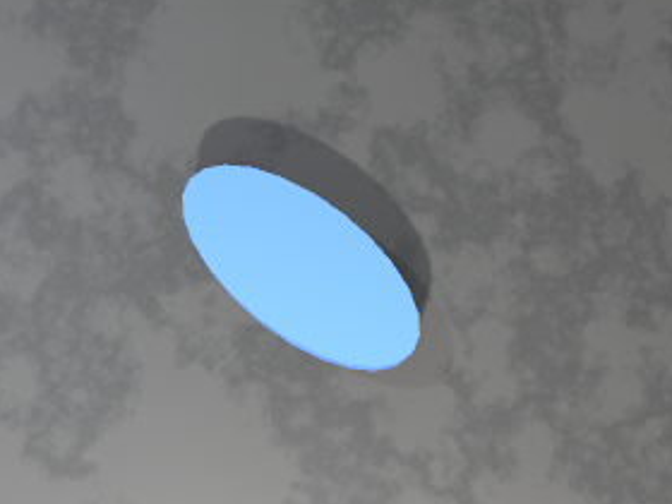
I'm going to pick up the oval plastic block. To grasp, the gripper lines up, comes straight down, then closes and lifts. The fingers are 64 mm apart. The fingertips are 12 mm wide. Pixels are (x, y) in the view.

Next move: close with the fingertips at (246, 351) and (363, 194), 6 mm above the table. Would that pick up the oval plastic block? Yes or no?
Yes
